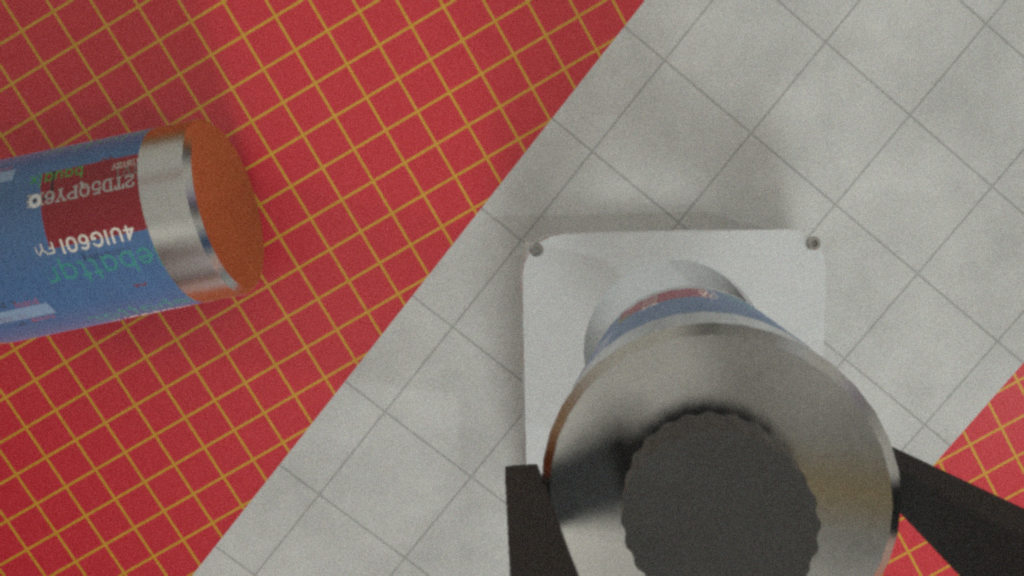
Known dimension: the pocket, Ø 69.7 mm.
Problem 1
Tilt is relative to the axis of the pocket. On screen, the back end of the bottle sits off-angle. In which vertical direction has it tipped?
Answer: Up
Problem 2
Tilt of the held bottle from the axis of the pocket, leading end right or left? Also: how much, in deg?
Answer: Right, 13.1°
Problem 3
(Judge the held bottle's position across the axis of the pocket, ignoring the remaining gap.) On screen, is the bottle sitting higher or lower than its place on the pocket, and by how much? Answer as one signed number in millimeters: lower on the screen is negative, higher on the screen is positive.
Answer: -4 mm
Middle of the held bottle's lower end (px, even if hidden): (689, 381)
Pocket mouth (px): (673, 349)
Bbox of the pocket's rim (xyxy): [584, 260, 762, 437]
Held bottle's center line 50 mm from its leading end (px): (696, 416)
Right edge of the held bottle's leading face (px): (784, 384)
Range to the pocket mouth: 28.6 cm
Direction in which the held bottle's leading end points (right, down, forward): [0.21, -0.08, 0.97]
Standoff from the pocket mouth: 35 mm
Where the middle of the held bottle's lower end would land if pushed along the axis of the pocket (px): (664, 360)
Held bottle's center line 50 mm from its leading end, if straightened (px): (739, 423)
